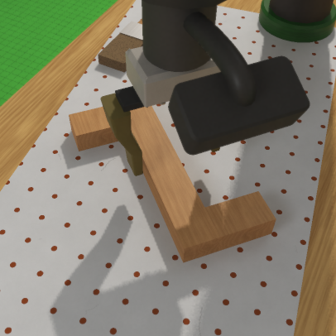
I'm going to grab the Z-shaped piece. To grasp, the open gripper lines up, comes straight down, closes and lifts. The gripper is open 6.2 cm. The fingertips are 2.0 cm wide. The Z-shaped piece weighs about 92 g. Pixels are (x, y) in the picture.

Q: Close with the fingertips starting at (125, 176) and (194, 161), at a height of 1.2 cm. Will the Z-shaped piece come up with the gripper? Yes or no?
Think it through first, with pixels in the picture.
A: Way in: clear.
The fingers overlap it by 0.9 cm from their tips.
Width at the pads: 2.9 cm
Once gripped, the pads press on it head-on.
Weight: about 92 g
Center of mass: (162, 169), 0.1 cm horizontally from the middle of where it's gripped
The pads can hold that.
Answer: Yes
